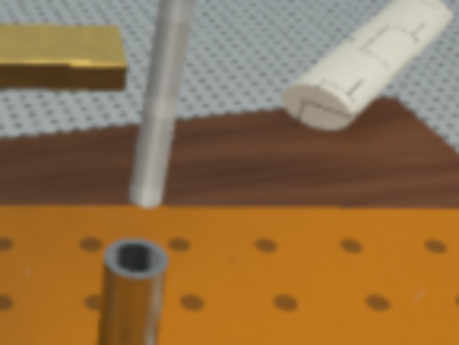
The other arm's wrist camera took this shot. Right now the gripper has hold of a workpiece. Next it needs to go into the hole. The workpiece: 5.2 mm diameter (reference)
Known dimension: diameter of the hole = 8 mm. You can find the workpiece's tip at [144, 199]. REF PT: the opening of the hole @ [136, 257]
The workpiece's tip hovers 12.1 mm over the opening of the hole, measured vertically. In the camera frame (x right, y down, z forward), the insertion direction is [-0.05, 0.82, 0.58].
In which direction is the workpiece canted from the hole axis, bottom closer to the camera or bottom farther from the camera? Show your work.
Bottom at [144, 199]
20 mm back along its center line: [163, 82]
If it were straight, that would be at [156, 88]
The difference has a component of 7.6 px farther from the camera
At about 3.1 px/mm, that's 7.6 / 3.1 = 2.5 mm
Its tail end leans asin(2.5 / 20) = 7° that way, so its bottom points closer to the camera
=> closer
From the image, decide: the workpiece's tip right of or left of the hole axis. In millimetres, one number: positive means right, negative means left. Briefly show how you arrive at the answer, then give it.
Bottom at [144, 199], hole at [136, 257]
Gap along the axis ≈ 12.1 mm
Pushed straight in, it lands at [138, 258]
Its miss has a component of 2.5 px right
Scale that way ≈ 5.97 px/mm
Offset = 2.5 / 5.97 = 0.4 mm
=> +0.4
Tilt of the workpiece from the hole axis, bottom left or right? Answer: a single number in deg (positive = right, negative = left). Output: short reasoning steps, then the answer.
Bottom at [144, 199]
20 mm back along its center line: [163, 82]
If it were straight, that would be at [156, 88]
The difference has a component of 6.6 px right
At about 6.69 px/mm, that's 6.6 / 6.69 = 1.0 mm
Its tail end leans asin(1.0 / 20) = 3° that way, so its bottom points left
=> -3
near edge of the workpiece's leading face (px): [144, 206]
